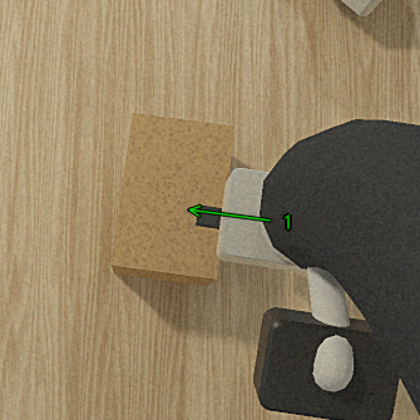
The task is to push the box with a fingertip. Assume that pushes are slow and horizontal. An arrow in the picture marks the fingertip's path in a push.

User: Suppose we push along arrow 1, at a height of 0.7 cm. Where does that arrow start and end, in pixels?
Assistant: From (270, 220) to (189, 209)

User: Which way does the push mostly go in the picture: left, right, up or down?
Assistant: left

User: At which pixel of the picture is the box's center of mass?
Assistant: (171, 203)

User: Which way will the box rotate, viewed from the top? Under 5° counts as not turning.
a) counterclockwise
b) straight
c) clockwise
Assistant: b
